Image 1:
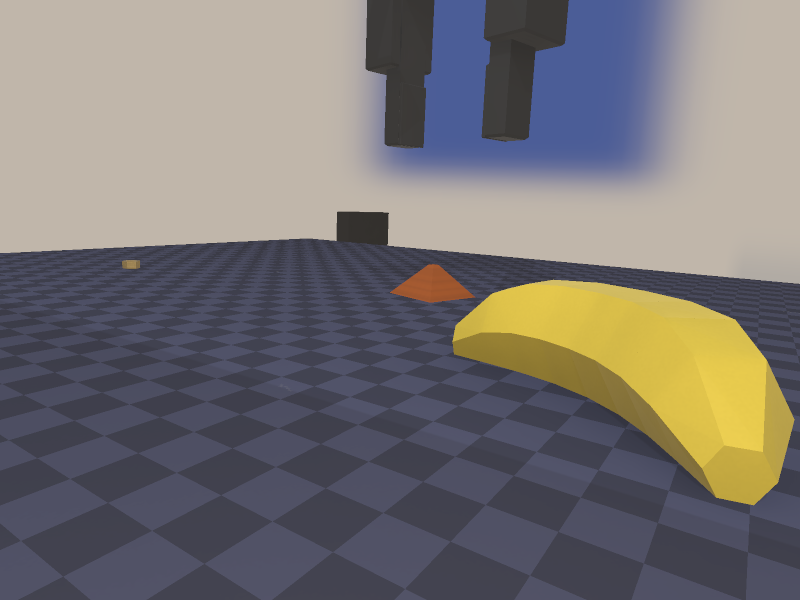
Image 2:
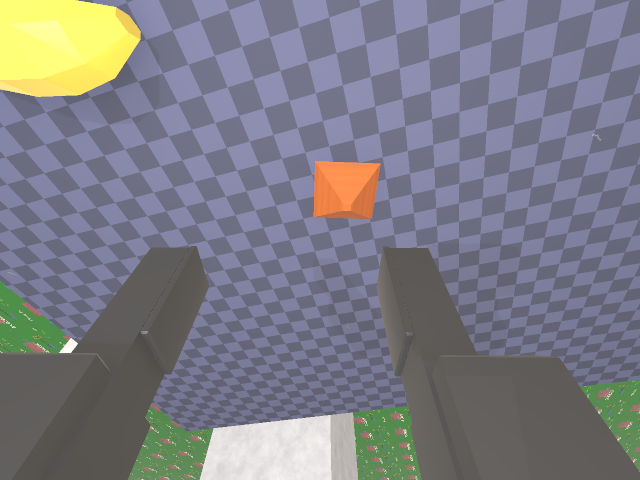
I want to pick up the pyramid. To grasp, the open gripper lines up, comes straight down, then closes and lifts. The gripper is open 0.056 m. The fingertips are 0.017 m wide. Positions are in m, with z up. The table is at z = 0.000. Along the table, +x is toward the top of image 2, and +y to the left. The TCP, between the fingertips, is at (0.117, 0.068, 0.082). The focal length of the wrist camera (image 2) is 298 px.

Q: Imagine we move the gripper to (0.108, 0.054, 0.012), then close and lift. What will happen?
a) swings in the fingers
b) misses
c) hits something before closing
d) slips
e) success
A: d
